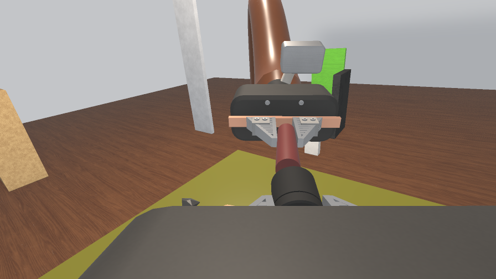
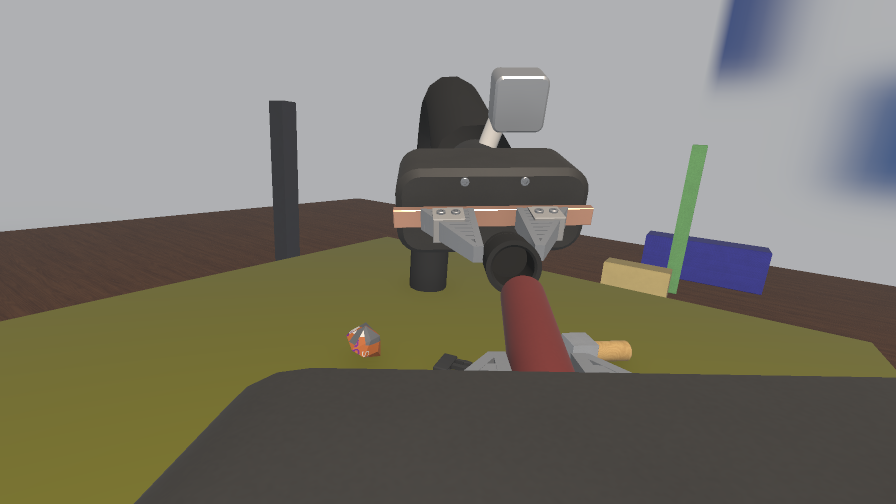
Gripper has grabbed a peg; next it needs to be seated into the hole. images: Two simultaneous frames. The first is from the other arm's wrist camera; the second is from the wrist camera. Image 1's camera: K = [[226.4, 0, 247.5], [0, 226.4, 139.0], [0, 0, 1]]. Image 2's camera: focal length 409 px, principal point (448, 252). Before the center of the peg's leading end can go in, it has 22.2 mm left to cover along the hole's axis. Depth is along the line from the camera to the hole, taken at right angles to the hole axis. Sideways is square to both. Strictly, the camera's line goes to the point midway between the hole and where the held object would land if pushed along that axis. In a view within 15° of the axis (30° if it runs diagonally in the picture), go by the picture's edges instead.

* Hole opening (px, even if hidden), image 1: (292, 184)
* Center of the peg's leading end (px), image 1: (288, 170)
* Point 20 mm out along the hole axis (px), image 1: (289, 164)
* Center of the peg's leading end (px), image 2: (522, 296)
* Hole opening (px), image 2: (513, 268)
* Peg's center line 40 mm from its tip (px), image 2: (535, 350)
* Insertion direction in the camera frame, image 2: [0.01, -0.19, 0.98]
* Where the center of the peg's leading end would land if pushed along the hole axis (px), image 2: (514, 281)
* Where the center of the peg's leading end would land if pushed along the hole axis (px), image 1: (291, 192)

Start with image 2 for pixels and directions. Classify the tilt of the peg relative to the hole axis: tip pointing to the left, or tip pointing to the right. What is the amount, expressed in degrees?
Right, 7°

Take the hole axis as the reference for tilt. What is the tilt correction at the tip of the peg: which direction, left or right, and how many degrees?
Left, 7°

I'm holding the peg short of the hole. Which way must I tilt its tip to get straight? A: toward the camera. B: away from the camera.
B

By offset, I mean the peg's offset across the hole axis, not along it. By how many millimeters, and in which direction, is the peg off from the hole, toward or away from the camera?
5.1 mm away from the camera
